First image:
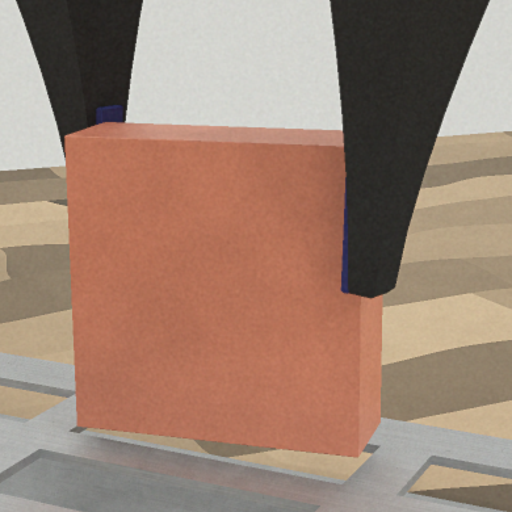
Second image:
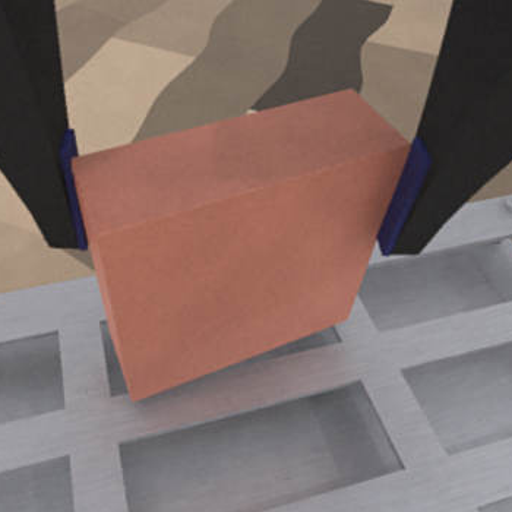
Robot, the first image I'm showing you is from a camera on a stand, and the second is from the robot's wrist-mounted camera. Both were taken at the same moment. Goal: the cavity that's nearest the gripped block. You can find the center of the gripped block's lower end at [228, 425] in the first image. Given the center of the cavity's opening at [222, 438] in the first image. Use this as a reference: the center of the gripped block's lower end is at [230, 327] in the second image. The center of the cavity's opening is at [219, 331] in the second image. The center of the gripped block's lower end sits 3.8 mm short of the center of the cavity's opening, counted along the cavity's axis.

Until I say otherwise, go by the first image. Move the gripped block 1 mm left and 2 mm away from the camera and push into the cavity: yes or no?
No. Roll the gripped block 7.2° clockwise, as seen from its rear end. Then make that move, and guide it straight in.
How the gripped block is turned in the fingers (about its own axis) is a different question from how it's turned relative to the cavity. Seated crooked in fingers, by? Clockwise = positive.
-22.0°
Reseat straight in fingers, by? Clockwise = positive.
+22.0°
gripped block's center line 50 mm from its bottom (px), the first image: [225, 178]
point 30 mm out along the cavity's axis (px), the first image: [223, 295]
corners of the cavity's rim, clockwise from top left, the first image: [68, 431], [120, 399], [380, 445], [342, 484]
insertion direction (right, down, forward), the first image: [-0.01, 0.96, 0.27]
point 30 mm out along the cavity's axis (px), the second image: [226, 259]
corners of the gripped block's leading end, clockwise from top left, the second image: [110, 334], [309, 265], [347, 320], [132, 403]
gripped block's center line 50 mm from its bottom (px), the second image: [240, 185]
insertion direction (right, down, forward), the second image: [-0.03, 0.70, 0.71]
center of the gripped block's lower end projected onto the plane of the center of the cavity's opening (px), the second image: [229, 335]
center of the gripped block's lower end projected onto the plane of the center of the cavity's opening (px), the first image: [228, 442]
